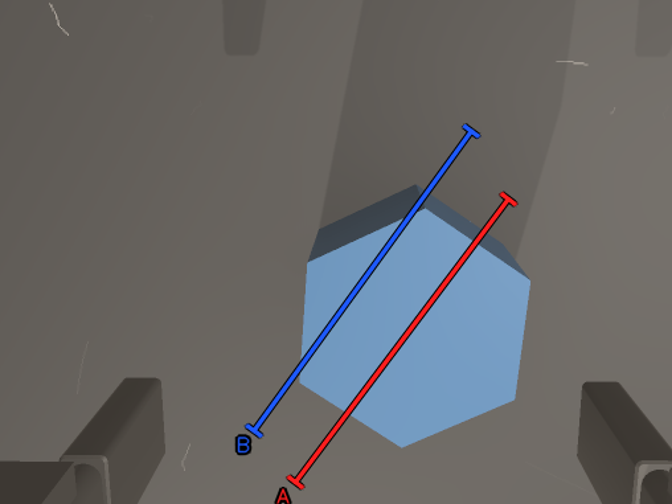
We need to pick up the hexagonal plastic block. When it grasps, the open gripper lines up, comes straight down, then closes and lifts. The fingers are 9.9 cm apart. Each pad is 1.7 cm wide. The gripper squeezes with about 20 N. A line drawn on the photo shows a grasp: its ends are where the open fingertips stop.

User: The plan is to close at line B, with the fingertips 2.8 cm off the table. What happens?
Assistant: It's held firmly, and lifts cleanly.
